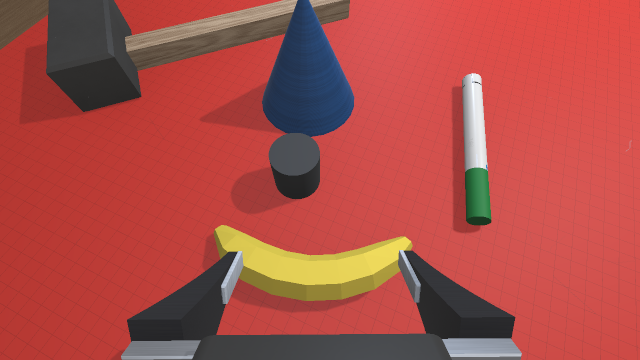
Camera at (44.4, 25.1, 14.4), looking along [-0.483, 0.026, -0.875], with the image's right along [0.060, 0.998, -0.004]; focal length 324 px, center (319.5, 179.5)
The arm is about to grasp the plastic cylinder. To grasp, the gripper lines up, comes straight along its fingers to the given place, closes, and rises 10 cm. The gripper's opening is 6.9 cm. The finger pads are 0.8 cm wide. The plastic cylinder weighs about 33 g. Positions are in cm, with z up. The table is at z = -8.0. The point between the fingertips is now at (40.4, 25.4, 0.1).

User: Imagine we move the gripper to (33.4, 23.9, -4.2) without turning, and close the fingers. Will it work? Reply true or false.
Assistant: false

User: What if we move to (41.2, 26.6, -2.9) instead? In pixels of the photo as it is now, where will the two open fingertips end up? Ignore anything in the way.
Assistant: (279, 288) and (413, 287)

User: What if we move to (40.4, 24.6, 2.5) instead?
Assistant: (210, 242) and (392, 240)
